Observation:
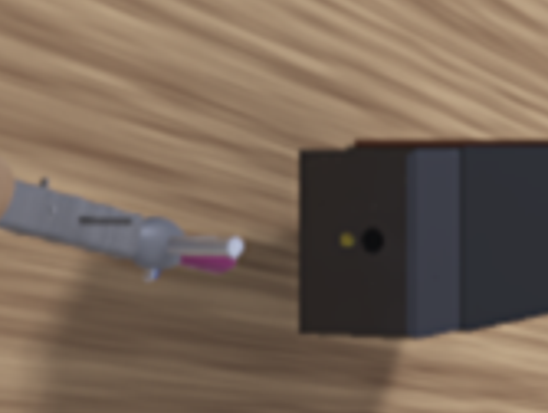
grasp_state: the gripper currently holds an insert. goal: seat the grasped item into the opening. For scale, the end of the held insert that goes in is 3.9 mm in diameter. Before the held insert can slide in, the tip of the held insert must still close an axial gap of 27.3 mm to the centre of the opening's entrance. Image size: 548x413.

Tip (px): (229, 263)
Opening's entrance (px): (372, 240)
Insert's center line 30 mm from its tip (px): (56, 217)
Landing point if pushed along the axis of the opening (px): (372, 247)
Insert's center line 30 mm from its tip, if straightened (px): (14, 286)
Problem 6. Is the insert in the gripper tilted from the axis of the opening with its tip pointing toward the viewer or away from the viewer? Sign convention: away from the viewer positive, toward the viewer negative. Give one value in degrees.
10.8
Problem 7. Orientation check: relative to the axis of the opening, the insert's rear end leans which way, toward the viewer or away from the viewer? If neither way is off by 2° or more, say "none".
Toward
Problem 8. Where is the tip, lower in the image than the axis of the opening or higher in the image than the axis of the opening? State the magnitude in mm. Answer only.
Lower, 1.2 mm
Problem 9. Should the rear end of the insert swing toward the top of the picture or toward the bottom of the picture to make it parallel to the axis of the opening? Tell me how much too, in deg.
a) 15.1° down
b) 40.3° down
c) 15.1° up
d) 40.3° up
a
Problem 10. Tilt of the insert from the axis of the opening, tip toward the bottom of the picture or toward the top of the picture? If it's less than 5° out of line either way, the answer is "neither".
Down
